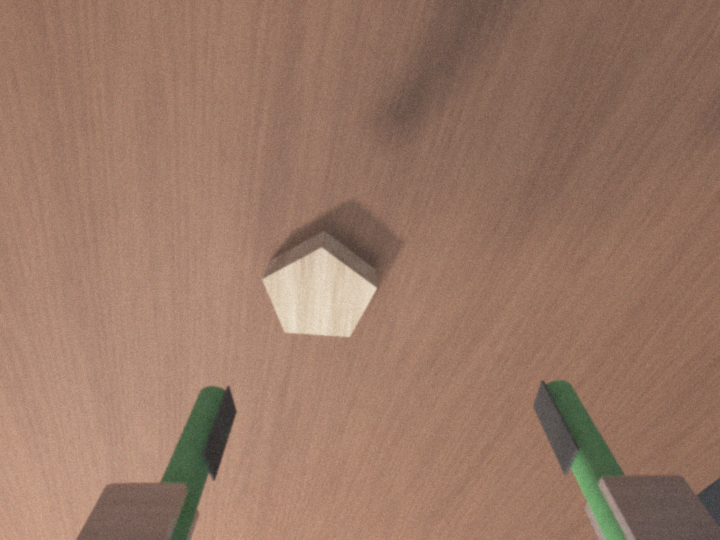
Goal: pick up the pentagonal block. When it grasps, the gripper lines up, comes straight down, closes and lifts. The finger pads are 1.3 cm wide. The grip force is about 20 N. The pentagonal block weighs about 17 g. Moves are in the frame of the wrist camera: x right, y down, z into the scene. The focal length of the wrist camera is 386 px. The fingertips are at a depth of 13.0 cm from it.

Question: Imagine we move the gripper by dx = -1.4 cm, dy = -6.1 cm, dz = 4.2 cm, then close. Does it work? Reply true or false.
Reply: false

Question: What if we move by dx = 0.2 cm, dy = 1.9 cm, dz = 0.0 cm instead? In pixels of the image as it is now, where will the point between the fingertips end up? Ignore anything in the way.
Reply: [391, 451]

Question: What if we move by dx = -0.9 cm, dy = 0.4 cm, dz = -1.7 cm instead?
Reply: [357, 427]

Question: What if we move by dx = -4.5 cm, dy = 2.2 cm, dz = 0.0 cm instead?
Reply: [250, 461]

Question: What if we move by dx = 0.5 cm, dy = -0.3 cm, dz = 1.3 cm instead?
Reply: [396, 376]

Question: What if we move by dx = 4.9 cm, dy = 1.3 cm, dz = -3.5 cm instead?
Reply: [593, 493]

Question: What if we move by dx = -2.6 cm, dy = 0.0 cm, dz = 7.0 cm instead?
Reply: [326, 352]

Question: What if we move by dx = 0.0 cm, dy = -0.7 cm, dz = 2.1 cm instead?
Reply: [381, 362]

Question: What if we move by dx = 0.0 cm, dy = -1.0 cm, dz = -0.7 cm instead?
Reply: [386, 371]
